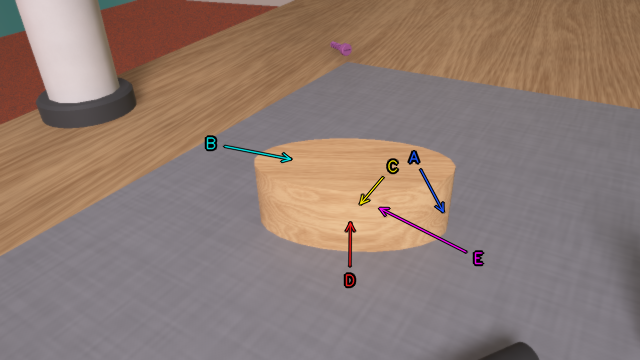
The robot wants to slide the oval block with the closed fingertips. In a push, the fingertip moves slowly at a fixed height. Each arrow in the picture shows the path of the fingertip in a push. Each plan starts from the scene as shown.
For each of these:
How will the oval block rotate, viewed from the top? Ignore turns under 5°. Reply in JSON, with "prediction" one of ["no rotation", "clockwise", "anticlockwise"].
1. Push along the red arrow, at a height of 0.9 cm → {"prediction": "no rotation"}
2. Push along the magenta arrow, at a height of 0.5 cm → {"prediction": "anticlockwise"}
